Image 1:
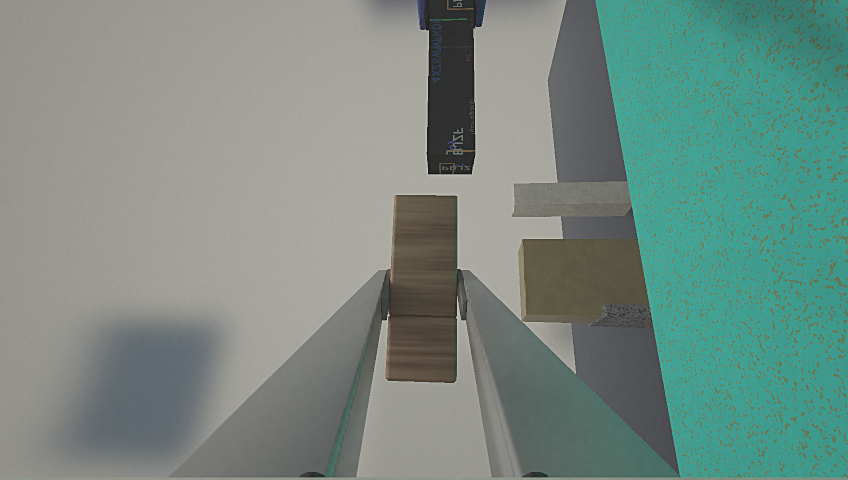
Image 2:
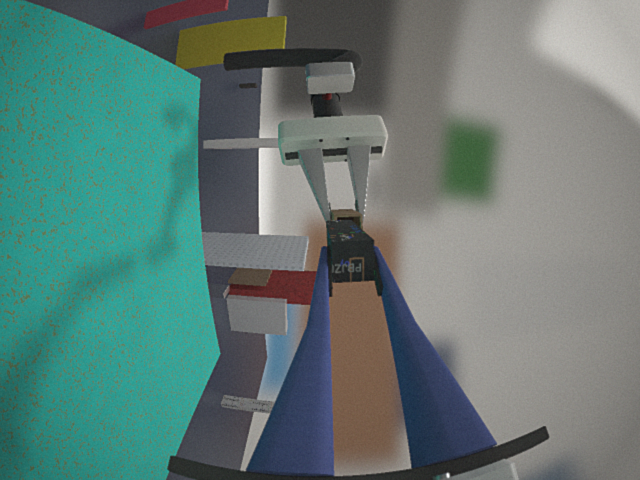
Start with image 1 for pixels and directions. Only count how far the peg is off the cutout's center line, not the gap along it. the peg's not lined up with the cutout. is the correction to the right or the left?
to the left
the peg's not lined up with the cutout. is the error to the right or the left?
to the right
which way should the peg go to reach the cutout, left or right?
left
